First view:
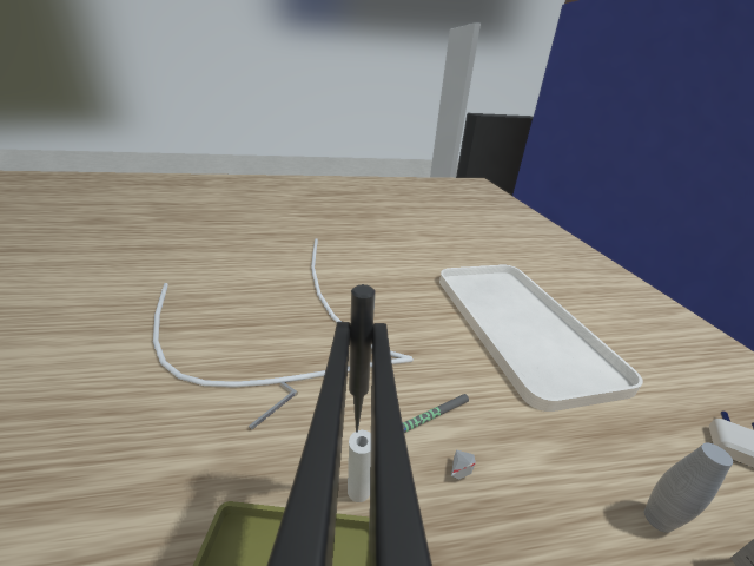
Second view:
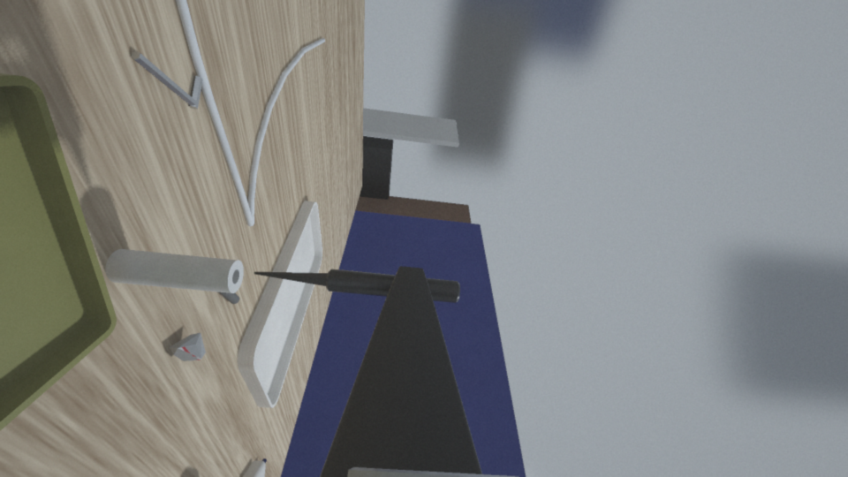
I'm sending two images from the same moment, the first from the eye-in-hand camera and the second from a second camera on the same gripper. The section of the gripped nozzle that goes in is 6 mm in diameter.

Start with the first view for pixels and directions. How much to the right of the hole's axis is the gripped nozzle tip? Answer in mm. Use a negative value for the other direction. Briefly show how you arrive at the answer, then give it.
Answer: Tip at (356, 431), hole at (362, 441)
Gap along the axis ≈ 8.2 mm
Pushed straight in, it lands at (356, 441)
Its miss has a component of 5.6 px to the left
Scale that way ≈ 1.83 px/mm
Offset = 5.6 / 1.83 = 3.1 mm
Answer: -3.1
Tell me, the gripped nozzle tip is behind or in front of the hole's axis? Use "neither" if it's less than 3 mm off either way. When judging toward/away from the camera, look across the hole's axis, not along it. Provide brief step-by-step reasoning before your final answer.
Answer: The first view: tip at (356, 431), hole at (362, 441)
The second view: tip at (254, 272), hole at (235, 276)
Let g be the gap along the axis, d the offset away from the first view's camera, and s the offset to the right in the first view
s ≈ -3.0 mm
In the first view it looks 4.6 mm out along the axis: 0.57 g + 0.82 d + 0.01 s = 4.6
In the second view it looks 6.8 mm out along the axis: 0.92 g + 0.31 d + 0.25 s = 6.8
Solving: g = 8.2 mm, d = -0.1 mm
Answer: neither
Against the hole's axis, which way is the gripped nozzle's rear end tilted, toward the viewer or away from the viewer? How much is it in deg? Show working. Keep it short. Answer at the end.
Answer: If it were straight, the gripped nozzle would be seen about 36° from end-on
It's seen about 36° from end-on
Its rear end leans 36 - 36 = 0°
Answer: 0 deg
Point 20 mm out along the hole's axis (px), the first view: (363, 417)
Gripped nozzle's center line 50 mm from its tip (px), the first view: (360, 362)
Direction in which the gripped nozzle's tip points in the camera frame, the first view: [-0.06, 0.86, 0.51]
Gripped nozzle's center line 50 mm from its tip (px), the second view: (370, 283)
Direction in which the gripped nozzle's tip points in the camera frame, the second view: [-0.99, -0.10, -0.07]
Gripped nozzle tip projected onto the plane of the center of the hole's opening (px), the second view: (234, 271)
